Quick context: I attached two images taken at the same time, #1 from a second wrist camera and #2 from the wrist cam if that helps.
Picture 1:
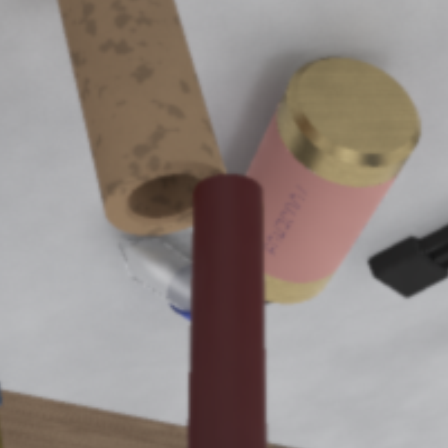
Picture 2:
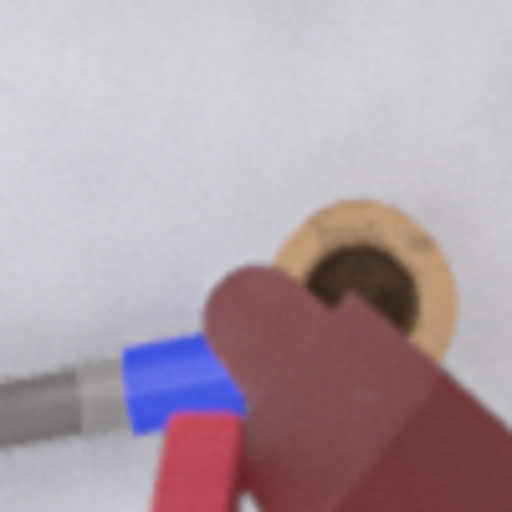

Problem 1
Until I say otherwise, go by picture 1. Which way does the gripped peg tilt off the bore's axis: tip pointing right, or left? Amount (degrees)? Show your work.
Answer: Tip at (228, 193)
30 mm back along its center line: (227, 360)
If it were straight, that would be at (276, 354)
The difference has a component of 48.3 px left
At about 6.67 px/mm, that's 48.3 / 6.67 = 7.2 mm
Its back end leans asin(7.2 / 30) = 14° that way, so its tip points right
Final answer: 14° right
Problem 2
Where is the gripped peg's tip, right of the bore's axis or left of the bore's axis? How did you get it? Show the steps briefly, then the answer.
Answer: Tip at (228, 193), bore at (167, 200)
Gap along the axis ≈ 5.1 mm
Pushed straight in, it lands at (220, 168)
Its miss has a component of 59.9 px right
Scale that way ≈ 5.96 px/mm
Offset = 59.9 / 5.96 = 10.1 mm
Final answer: right
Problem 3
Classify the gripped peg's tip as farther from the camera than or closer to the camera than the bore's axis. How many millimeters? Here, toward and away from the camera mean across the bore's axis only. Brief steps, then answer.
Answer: Tip at (228, 193), bore at (167, 200)
Gap along the axis ≈ 5.1 mm
Pushed straight in, it lands at (220, 168)
Its miss has a component of 16.5 px closer to the camera
Scale that way ≈ 3.26 px/mm
Offset = 16.5 / 3.26 = 5.1 mm
Final answer: 5.1 mm closer
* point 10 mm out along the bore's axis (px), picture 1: (180, 249)
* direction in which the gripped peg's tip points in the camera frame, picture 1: [0.01, -0.85, 0.52]
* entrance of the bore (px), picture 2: (359, 306)
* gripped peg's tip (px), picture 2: (255, 318)
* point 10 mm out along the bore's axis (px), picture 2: (359, 312)
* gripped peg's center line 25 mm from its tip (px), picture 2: (298, 366)
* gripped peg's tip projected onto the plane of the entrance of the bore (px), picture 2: (257, 314)
